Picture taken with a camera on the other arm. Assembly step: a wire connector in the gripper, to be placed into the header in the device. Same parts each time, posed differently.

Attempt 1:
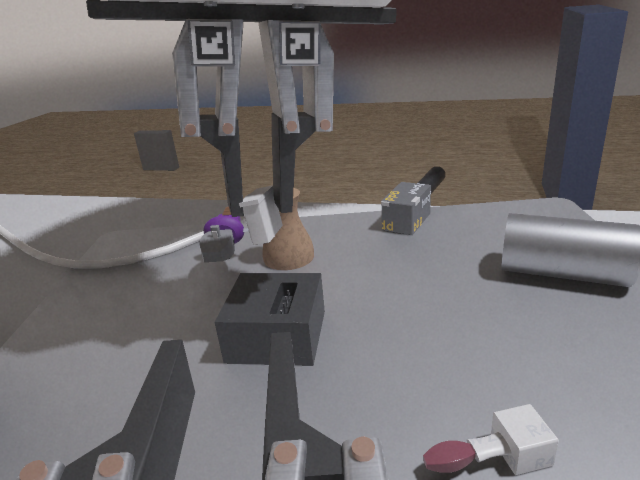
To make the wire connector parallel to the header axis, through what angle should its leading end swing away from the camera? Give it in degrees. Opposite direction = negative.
11
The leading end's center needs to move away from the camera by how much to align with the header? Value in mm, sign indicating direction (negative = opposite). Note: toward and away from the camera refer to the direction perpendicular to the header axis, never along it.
-8.3
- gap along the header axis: 31.4 mm

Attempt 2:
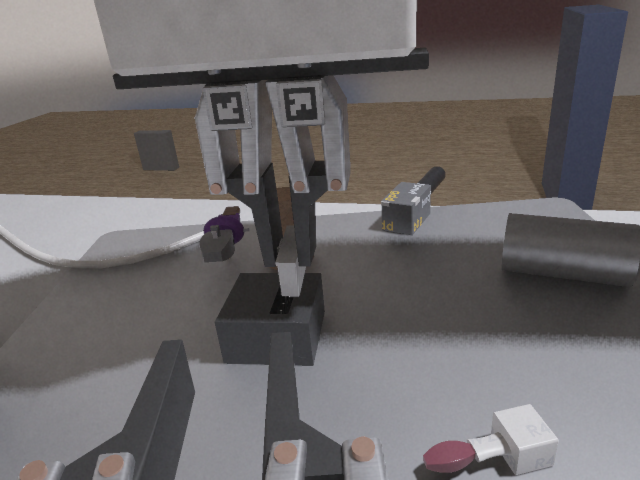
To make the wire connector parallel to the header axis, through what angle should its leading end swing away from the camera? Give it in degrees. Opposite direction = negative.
-9
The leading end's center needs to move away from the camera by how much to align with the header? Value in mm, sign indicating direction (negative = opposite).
1.0
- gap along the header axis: 11.2 mm
